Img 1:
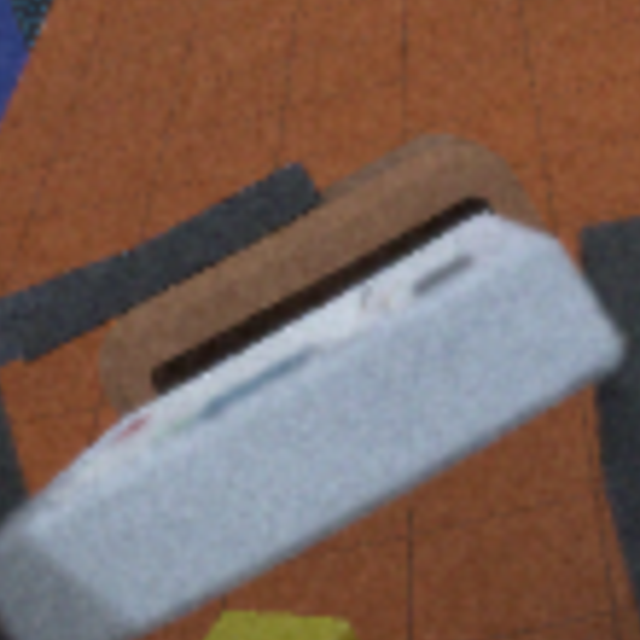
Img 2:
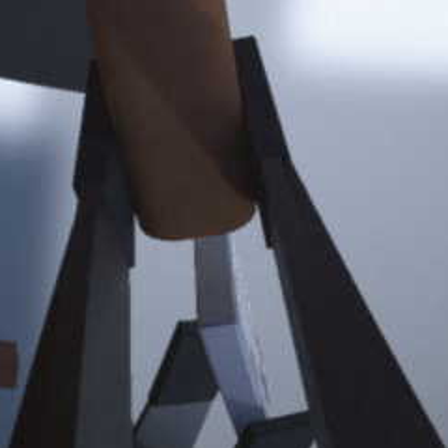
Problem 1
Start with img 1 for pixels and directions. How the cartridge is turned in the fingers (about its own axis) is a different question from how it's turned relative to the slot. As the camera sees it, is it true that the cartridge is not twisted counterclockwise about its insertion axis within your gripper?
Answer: No
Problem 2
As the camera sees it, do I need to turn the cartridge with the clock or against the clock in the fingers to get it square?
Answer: with
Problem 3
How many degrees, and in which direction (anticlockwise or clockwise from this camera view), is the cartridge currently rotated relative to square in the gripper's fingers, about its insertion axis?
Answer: 22°, anticlockwise
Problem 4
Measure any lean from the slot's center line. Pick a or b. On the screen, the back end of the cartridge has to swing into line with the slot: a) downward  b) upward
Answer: a
